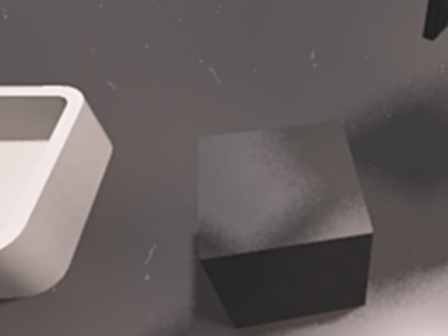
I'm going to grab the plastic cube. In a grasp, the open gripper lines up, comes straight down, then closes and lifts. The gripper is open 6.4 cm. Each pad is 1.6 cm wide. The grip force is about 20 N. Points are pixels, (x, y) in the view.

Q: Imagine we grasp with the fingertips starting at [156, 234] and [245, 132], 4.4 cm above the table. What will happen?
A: It slips out as the fingers close.
